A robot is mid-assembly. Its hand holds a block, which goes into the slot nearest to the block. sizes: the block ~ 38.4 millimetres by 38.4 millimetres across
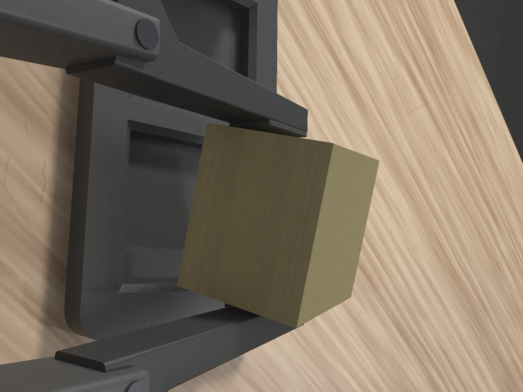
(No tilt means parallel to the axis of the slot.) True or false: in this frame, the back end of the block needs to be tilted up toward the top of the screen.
True
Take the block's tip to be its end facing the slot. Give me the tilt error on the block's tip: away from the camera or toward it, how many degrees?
Toward the camera, 19°
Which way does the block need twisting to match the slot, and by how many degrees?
Clockwise, 3°
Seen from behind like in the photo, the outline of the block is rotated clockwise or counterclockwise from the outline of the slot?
counterclockwise
